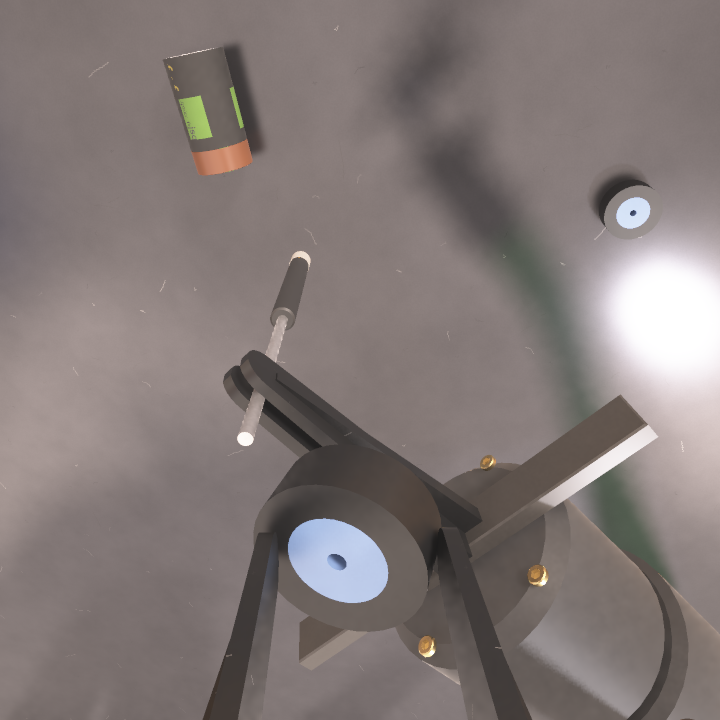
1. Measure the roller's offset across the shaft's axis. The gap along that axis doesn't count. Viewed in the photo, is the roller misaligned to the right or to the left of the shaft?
Right

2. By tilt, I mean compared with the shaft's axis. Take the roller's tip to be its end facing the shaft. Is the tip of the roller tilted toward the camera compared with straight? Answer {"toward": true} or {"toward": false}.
{"toward": true}

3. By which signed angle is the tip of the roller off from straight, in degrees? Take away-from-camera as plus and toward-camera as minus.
-3.6°

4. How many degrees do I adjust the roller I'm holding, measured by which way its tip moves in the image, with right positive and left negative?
-18.0°

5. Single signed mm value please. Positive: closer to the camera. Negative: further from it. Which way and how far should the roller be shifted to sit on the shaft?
10
